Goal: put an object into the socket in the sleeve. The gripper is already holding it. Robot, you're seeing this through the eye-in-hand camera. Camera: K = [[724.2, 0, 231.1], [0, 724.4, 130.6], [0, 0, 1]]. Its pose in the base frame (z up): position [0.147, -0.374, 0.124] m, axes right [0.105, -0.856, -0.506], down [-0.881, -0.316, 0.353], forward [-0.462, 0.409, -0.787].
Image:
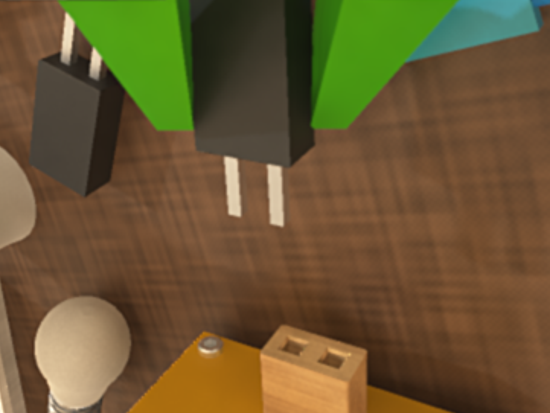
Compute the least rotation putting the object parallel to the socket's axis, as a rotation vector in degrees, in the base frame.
[0, 0, 0]
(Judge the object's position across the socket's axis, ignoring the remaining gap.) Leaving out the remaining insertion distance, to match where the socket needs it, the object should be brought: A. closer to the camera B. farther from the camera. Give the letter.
B
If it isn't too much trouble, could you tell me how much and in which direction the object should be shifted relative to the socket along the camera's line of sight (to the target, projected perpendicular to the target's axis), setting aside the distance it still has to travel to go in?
0.7 mm away from the camera
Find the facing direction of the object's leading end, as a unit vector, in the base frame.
[-0.98, -0.19, 0.00]
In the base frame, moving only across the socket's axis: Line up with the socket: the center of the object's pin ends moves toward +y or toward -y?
-y
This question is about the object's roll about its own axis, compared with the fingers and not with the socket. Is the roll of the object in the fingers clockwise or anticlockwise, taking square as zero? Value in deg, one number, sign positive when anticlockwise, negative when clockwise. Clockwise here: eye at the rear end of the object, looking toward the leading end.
-31
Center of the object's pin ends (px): (259, 217)
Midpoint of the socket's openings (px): (313, 351)
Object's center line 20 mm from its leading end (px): (252, 105)
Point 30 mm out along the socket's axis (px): (309, 206)
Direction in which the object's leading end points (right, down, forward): [0.07, 0.92, 0.38]
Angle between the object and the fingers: 36°
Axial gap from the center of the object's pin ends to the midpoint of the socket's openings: 28.6 mm
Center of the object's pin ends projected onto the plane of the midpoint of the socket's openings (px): (266, 355)
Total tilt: 0°
